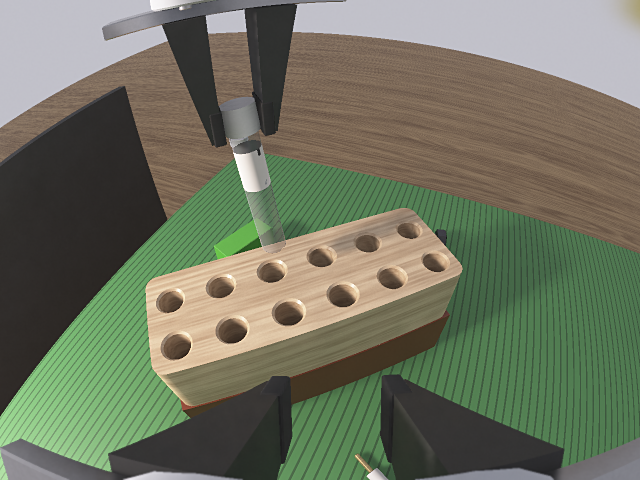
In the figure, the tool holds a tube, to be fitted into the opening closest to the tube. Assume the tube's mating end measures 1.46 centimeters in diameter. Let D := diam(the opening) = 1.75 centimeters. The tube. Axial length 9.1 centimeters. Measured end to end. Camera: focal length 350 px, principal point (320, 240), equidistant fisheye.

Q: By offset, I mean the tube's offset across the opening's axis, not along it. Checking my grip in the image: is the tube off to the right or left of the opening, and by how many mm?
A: Right, 4.0 mm
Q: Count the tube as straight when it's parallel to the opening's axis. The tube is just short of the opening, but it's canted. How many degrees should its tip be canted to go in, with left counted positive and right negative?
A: +6°
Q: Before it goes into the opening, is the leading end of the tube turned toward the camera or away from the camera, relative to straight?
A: toward
